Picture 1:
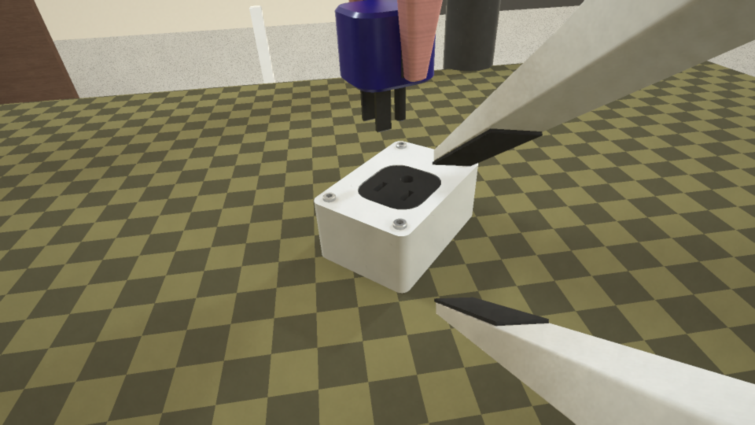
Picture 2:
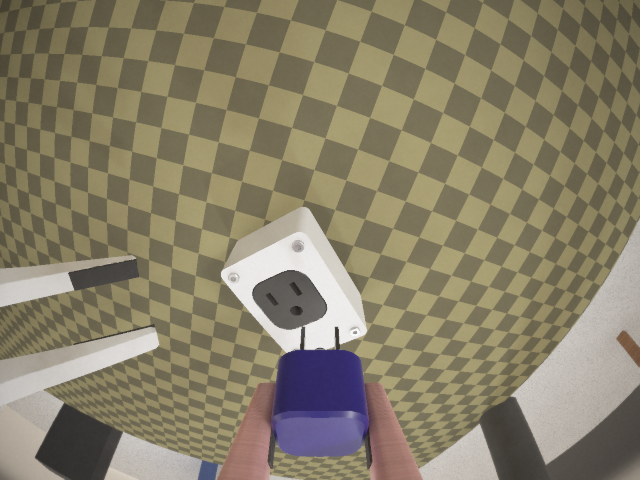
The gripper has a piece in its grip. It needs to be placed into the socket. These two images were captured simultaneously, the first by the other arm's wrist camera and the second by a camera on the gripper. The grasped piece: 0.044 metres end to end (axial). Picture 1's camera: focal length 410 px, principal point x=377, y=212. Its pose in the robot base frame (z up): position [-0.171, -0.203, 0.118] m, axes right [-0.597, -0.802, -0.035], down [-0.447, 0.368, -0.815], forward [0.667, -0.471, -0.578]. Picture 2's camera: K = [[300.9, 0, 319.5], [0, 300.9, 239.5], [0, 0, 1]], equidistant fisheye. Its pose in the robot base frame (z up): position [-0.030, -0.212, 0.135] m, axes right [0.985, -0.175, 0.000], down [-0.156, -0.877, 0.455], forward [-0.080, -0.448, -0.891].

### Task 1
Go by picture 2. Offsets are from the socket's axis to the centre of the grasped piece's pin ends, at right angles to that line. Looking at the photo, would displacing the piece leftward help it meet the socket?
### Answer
Yes

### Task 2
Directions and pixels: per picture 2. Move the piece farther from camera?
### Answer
No

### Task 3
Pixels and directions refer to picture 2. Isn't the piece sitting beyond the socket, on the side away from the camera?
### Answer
Yes

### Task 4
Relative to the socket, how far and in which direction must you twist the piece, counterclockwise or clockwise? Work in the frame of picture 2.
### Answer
Twist it 29° counterclockwise.
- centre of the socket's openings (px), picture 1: x=399, y=185
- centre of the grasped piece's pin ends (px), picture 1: x=387, y=122
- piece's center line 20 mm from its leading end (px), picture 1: x=386, y=73
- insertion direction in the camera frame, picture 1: [0.04, 0.82, 0.58]
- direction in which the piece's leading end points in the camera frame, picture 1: [0.04, 0.82, 0.58]
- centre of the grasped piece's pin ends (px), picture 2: x=320, y=340
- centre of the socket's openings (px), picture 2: x=289, y=302
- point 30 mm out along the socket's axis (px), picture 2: x=283, y=351
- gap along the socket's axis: 22.2 mm
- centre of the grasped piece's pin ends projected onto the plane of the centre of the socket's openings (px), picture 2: x=320, y=305
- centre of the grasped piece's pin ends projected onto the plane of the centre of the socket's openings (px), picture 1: x=388, y=169

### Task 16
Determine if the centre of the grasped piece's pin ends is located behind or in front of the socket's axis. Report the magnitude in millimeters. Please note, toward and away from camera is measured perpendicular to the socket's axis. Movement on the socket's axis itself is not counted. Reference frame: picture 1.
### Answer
13.1 mm behind

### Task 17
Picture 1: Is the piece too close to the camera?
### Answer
No.
